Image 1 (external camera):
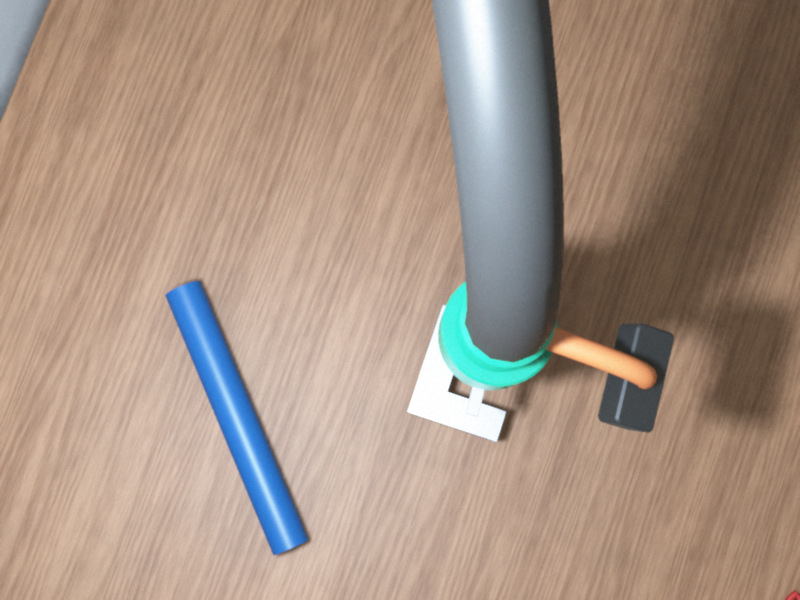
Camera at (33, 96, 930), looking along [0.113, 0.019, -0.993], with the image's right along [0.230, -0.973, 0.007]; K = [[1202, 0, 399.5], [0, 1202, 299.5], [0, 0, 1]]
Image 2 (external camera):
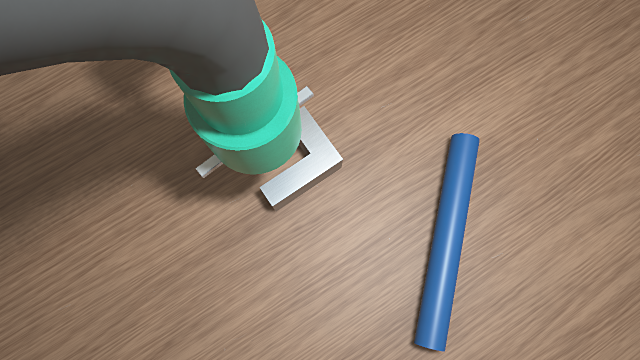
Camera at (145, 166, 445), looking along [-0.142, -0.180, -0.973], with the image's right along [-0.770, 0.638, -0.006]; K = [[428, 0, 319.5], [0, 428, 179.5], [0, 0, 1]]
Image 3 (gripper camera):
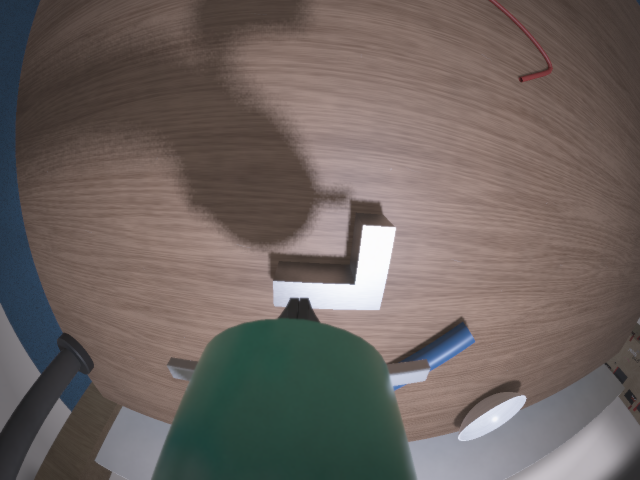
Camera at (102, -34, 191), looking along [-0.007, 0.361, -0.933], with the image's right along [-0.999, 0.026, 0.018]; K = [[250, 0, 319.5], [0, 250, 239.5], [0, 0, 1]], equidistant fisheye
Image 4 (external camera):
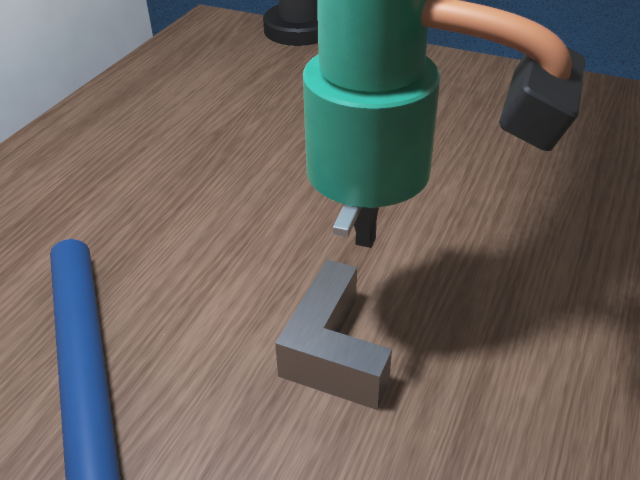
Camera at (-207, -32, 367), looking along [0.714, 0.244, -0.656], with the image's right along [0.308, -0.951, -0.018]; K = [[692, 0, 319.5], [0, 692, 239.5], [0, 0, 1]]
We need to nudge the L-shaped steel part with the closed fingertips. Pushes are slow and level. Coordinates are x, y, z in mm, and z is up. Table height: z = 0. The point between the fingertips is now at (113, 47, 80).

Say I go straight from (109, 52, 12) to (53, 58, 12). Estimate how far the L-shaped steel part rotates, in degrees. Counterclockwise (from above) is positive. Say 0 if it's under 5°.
-7
